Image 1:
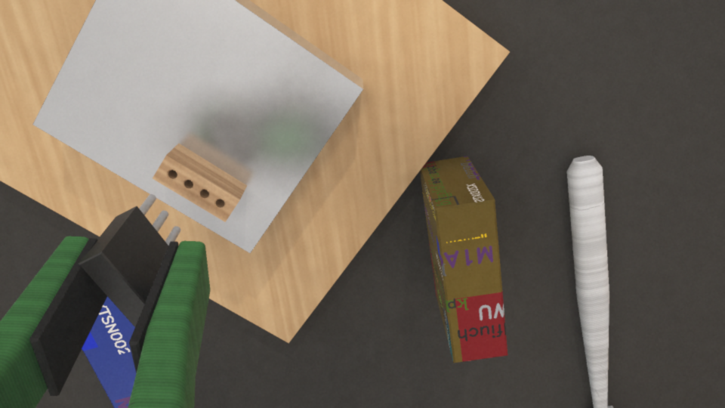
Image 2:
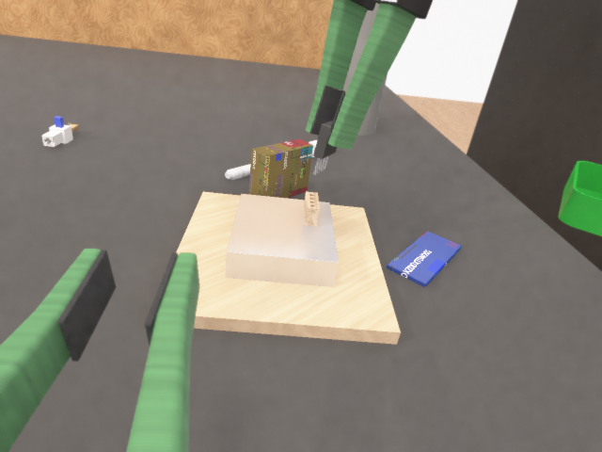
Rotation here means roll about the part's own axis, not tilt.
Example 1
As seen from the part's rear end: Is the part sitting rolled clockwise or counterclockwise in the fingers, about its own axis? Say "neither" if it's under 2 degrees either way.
Counterclockwise
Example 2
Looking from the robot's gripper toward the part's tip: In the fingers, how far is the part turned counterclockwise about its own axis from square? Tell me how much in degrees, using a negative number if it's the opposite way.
+31.5
